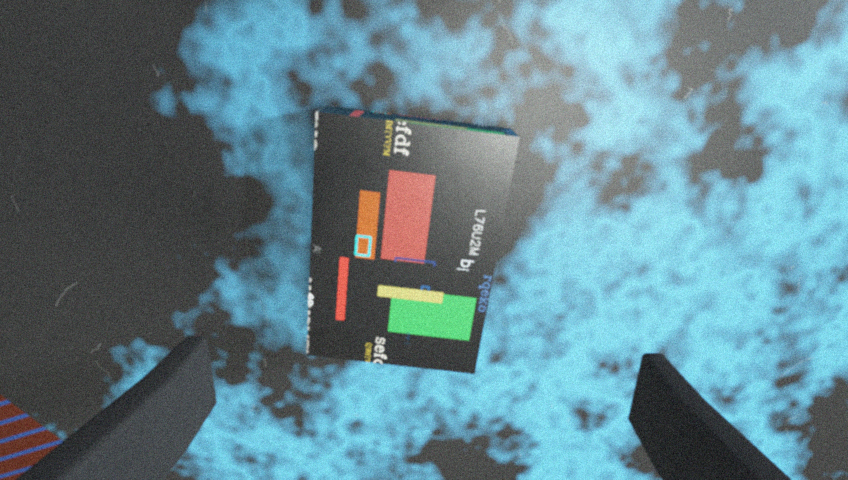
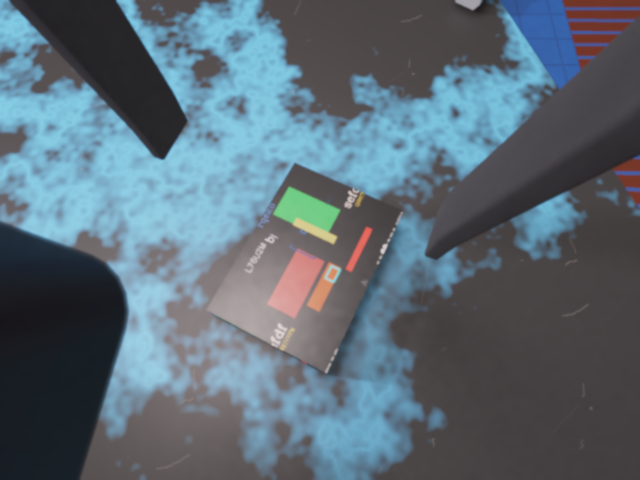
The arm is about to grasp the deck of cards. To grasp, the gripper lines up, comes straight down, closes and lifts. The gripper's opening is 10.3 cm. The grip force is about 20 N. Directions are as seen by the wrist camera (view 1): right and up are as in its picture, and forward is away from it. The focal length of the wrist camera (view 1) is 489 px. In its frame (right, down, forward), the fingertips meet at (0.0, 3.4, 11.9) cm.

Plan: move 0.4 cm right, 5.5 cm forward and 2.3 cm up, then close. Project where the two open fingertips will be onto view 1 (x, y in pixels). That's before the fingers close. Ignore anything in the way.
(290, 264) and (579, 275)

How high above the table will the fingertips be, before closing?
0.5 cm

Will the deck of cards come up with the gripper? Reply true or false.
true

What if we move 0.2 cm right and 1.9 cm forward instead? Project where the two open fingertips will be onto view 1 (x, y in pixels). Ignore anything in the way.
(247, 353) and (611, 367)

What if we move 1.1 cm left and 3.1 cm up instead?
(166, 245) and (588, 260)

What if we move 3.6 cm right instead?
(357, 371) and (781, 387)
